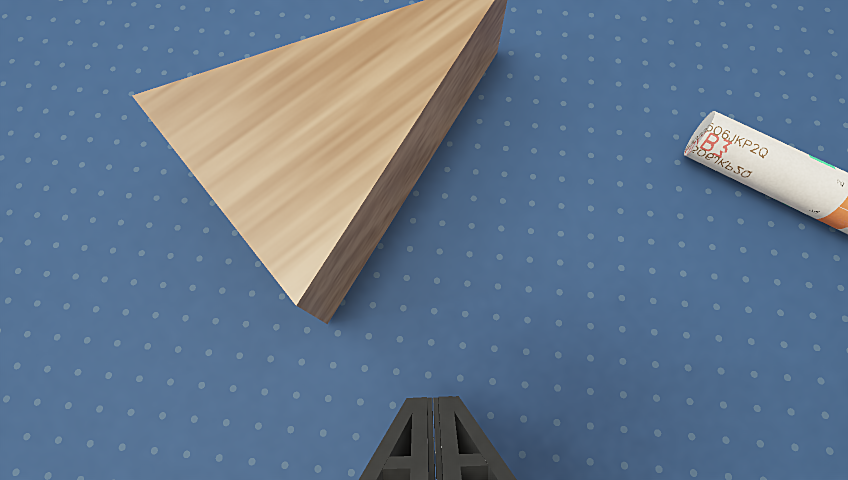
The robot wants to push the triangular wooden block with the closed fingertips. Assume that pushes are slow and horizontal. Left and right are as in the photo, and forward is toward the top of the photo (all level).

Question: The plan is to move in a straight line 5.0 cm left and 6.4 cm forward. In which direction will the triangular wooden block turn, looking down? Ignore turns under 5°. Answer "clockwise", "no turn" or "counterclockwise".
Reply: clockwise
